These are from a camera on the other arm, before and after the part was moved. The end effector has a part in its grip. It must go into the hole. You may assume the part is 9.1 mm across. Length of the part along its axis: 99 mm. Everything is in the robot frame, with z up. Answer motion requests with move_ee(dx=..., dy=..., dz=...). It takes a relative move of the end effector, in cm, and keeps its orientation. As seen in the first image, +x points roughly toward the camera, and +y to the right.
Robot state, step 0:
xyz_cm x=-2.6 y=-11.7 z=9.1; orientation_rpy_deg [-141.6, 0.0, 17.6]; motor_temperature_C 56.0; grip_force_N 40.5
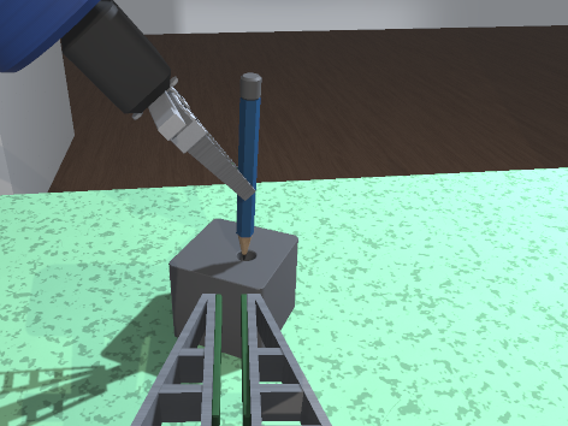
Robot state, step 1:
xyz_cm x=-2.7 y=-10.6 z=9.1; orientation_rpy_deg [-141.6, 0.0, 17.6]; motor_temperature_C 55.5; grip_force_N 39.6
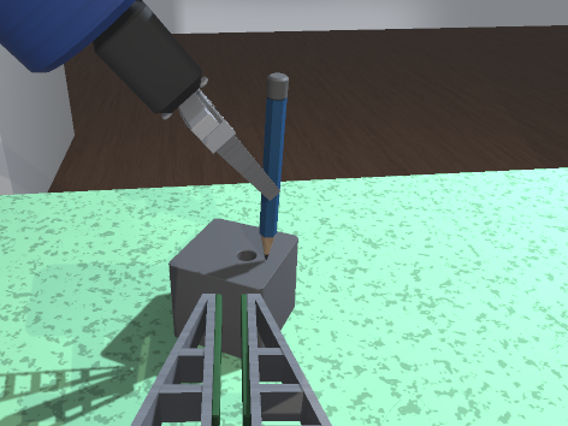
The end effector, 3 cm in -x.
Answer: move_ee(dx=-3.0, dy=0.0, dz=0.0)

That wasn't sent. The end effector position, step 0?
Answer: x=-2.6 y=-11.7 z=9.1
